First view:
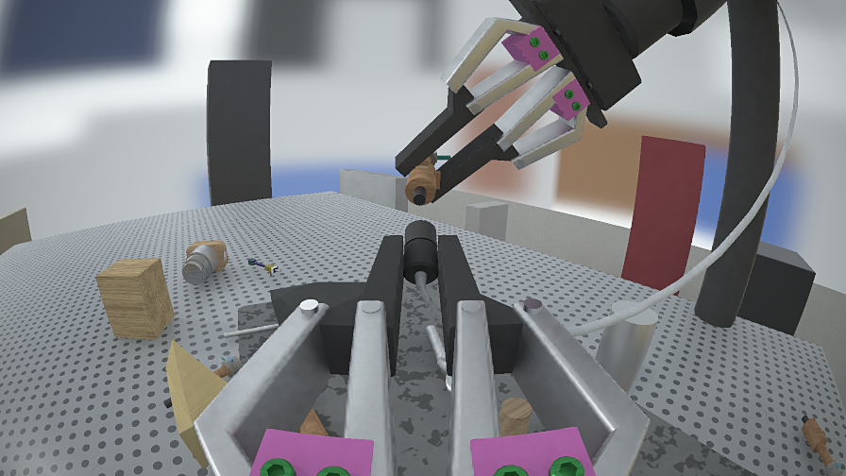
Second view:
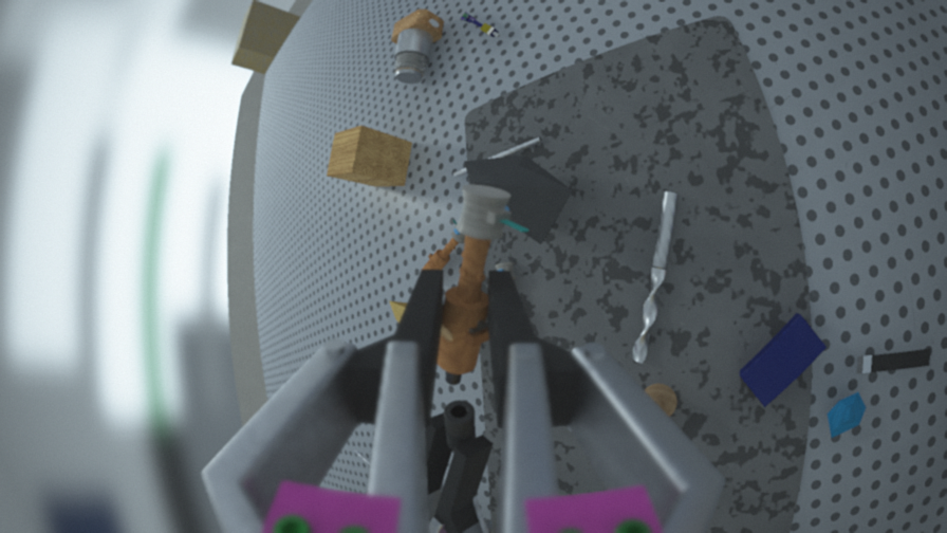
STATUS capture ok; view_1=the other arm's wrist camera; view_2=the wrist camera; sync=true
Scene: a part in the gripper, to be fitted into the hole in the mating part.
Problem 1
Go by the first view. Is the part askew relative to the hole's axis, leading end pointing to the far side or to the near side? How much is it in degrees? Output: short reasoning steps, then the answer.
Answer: Leading end at (419, 200)
50 mm back along its center line: (423, 165)
If it were straight, that would be at (419, 149)
The difference has a component of 14.4 px to the far side
At about 1.48 px/mm, that's 14.4 / 1.48 = 9.7 mm
Its rear end leans asin(9.7 / 50) = 11° that way, so its leading end points to the near side
=> 11° to the near side

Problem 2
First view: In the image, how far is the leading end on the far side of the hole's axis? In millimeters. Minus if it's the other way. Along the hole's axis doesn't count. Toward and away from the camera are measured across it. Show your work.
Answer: The first view: leading end at (419, 200), hole at (420, 231)
The second view: leading end at (452, 380), hole at (459, 411)
Let g be the gap along the axis, d the offset away from the first view's camera, and s the offset to the right in the first view
s ≈ -0.5 mm
In the first view it looks 14.4 mm out along the axis: 0.66 g - 0.75 d = 14.4
In the second view it looks 12.0 mm out along the axis: 0.61 g + 0.48 d - 0.62 s = 12.0
Solving: g = 20.2 mm, d = -1.4 mm
=> -1.4

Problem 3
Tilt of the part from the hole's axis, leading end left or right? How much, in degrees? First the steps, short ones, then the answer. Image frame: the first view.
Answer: Leading end at (419, 200)
50 mm back along its center line: (423, 165)
If it were straight, that would be at (419, 149)
The difference has a component of 4.4 px right
At about 1.7 px/mm, that's 4.4 / 1.7 = 2.6 mm
Its rear end leans asin(2.6 / 50) = 3° that way, so its leading end points left
=> 3° left
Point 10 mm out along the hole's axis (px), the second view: (458, 396)
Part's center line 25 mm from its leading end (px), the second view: (462, 326)
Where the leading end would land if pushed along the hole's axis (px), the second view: (455, 412)
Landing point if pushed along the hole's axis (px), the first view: (419, 228)

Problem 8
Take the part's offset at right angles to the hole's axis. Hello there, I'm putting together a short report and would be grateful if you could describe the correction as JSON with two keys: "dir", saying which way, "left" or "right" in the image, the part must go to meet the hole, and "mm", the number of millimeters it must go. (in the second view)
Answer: {"dir": "right", "mm": 1.5}

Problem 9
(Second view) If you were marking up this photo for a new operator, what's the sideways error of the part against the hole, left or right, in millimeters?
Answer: Left, 1.5 mm

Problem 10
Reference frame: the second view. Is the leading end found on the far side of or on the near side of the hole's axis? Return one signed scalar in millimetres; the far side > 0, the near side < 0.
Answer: -0.5
